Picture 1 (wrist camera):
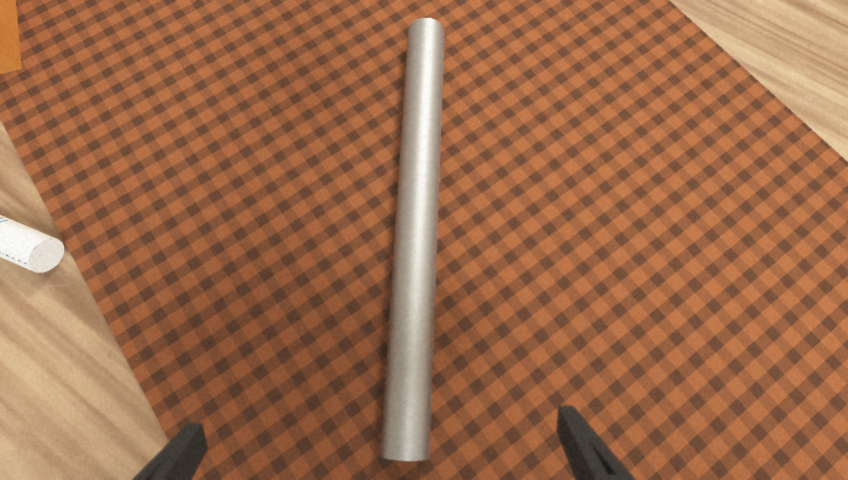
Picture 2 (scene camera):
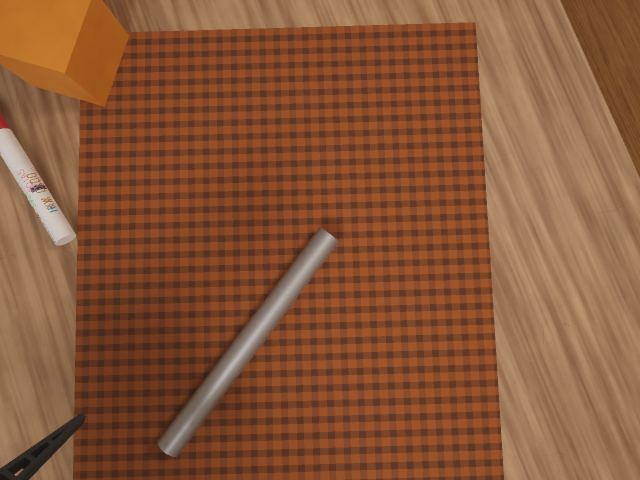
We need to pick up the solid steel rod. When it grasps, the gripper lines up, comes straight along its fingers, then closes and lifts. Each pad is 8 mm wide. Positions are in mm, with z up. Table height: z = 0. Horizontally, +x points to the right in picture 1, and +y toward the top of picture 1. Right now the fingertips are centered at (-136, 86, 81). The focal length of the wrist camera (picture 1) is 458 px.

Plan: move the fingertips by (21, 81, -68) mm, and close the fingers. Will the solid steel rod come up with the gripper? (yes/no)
yes
